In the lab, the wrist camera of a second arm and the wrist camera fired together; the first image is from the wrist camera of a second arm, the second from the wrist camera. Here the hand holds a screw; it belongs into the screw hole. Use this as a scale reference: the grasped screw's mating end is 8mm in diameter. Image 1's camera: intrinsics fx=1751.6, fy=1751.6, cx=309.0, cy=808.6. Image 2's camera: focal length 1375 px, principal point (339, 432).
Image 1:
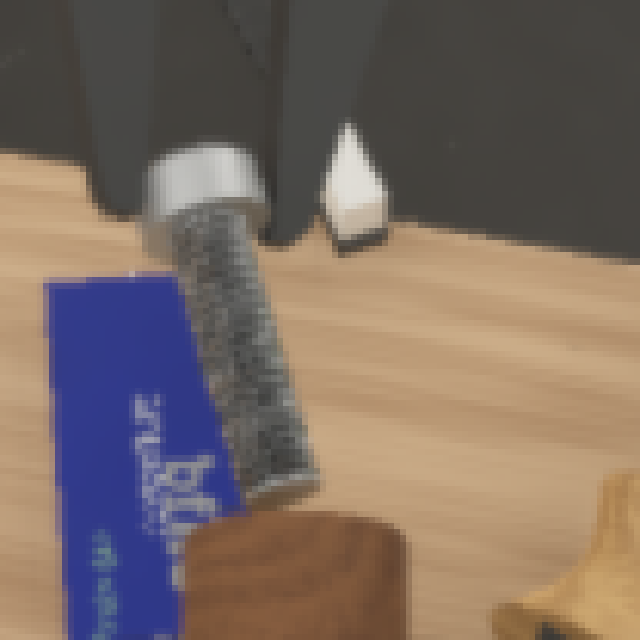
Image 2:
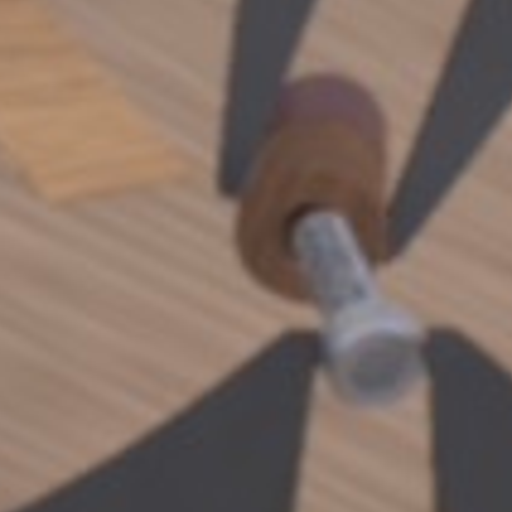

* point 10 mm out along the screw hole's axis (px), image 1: (293, 436)
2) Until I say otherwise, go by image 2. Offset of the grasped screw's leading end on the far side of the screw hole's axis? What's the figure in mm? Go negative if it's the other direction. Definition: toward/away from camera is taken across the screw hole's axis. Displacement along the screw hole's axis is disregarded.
-2
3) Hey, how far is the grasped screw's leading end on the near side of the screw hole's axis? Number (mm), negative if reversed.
2
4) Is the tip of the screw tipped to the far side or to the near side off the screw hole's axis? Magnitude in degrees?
near side, 4°
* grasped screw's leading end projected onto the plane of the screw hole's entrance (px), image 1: (284, 534)
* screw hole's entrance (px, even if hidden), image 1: (294, 541)
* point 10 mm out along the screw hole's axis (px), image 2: (306, 268)
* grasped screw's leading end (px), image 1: (283, 496)
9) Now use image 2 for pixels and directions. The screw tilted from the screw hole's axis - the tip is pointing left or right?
left
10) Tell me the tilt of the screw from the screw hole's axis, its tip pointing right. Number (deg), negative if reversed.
-15
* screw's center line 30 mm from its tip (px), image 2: (373, 360)
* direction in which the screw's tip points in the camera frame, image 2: [-0.22, -0.59, 0.78]
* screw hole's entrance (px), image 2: (310, 237)
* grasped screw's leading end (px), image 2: (321, 237)
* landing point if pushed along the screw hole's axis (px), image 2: (322, 226)
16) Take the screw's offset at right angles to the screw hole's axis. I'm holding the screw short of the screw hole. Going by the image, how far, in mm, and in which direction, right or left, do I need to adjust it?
1 mm, left
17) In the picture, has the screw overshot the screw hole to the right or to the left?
It has overshot to the right.
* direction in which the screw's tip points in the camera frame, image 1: [0.28, 0.96, -0.11]
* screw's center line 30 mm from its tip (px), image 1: (196, 196)
